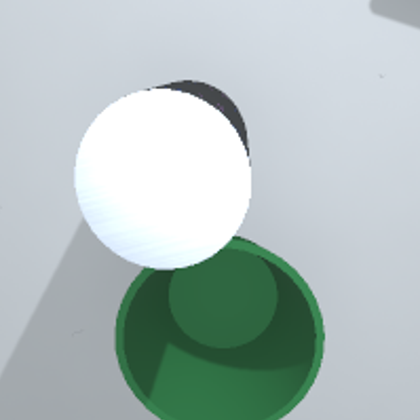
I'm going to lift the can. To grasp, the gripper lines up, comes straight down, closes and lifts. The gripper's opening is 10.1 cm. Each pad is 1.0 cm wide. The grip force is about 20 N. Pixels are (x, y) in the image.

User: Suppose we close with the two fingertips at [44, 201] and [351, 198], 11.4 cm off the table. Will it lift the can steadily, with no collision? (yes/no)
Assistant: yes
